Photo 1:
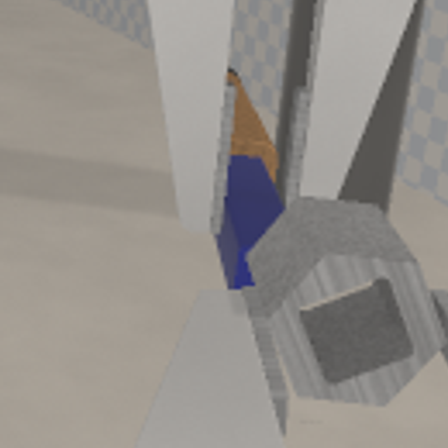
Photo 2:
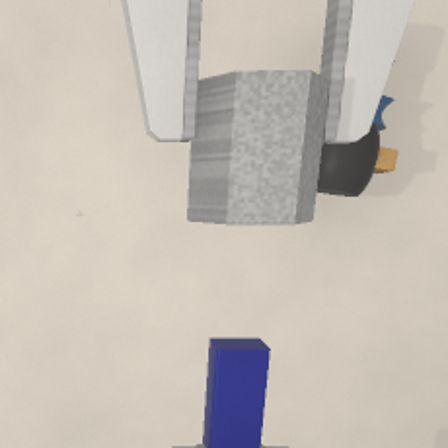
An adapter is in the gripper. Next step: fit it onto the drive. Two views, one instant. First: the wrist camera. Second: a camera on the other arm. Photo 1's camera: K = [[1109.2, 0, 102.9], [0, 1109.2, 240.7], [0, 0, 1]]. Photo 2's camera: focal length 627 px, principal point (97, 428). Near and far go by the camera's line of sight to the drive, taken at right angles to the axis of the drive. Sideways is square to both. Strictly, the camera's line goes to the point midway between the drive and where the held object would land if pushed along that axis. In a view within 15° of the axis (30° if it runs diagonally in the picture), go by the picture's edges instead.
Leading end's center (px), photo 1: (323, 264)
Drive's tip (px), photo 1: (268, 279)
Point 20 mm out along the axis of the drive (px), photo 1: (283, 323)
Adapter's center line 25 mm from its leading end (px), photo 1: (356, 330)
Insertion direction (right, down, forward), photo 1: [0.01, -0.35, 0.94]
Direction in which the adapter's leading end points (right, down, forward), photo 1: [0.01, -0.35, 0.94]
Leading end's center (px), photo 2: (249, 221)
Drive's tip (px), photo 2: (238, 343)
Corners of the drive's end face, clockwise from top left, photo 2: (208, 337), (259, 337), (271, 350), (216, 349)
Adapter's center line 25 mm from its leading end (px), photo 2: (261, 83)
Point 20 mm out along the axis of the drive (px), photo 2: (245, 259)
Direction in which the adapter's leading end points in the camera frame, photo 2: [0.00, 0.93, 0.36]
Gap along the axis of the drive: 29.0 mm
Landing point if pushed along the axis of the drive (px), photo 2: (238, 359)
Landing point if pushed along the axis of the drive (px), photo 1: (295, 206)
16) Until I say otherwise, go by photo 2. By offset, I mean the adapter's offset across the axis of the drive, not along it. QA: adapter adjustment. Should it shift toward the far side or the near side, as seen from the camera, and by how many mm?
Far side, 15.3 mm
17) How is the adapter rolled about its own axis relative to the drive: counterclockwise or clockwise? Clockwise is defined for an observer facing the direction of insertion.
Counterclockwise
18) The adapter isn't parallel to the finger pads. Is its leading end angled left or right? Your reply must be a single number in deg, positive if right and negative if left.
0.2
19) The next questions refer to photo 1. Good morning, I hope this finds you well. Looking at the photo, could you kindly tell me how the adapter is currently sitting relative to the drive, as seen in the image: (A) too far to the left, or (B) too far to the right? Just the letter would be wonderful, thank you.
B
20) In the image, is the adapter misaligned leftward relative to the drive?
No
